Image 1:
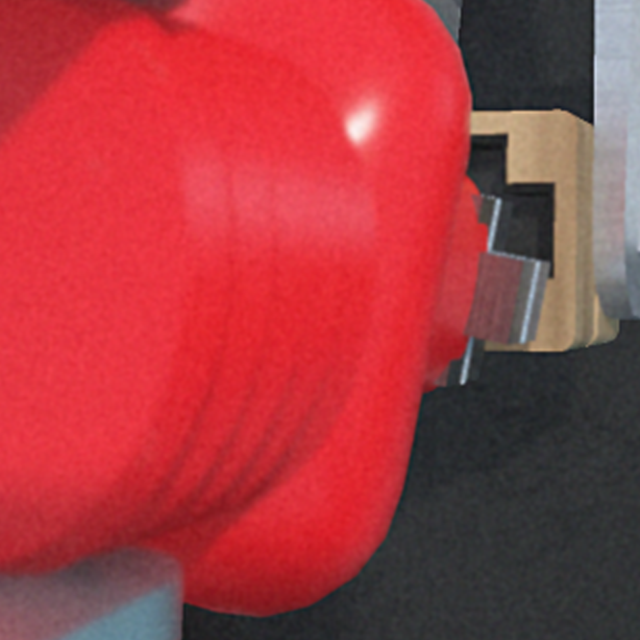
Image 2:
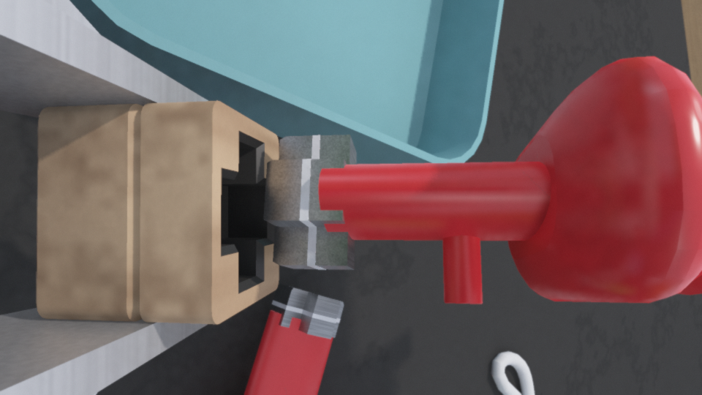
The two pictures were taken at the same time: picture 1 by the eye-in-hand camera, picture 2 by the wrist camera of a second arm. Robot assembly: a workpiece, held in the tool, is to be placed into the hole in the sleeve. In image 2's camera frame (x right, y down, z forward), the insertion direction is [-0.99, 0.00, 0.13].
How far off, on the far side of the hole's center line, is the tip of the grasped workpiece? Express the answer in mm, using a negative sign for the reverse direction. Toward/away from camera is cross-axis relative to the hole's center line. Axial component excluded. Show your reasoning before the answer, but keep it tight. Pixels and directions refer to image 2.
Image 2: tip at (283, 204), hole at (252, 211)
Image 1: tip at (461, 283), hole at (461, 230)
Let g be the gap along the axis, d the offset away from image 2's camera, and s the offset downward in image 2
s ≈ -1.1 mm
In image 2 it looks 4.8 mm out along the axis: 0.94 g + 0.34 d = 4.8
In image 1 it looks 5.7 mm across the axis (down is positive): 0.99 d + 0.13 s = 5.7
Solving: g = 3.0 mm, d = 5.9 mm
Answer: 5.9

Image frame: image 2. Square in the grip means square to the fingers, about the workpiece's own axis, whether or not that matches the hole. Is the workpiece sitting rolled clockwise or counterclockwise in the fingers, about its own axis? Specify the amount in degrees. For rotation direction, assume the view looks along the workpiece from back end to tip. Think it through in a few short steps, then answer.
Across its tip, its midline runs from (280, 263) to (286, 148)
Square in the fingers, that would run from (283, 263) to (283, 145)
So it's rolled about 11° clockwise
Answer: 11° clockwise

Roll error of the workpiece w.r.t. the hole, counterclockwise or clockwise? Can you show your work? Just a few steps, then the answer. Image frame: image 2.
Across its tip, its midline runs from (280, 263) to (286, 148)
Matched to the hole, that would run from (283, 263) to (283, 145)
So it's rolled about 11° clockwise
Answer: Clockwise
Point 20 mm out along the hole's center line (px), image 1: (391, 221)
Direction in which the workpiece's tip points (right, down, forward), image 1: [0.23, 0.03, 0.97]
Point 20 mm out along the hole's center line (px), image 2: (390, 211)
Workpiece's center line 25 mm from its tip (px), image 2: (444, 203)
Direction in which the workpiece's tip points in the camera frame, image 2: [-0.99, 0.00, 0.13]
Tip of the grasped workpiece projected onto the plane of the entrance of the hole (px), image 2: (265, 204)
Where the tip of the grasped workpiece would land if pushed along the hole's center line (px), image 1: (470, 283)
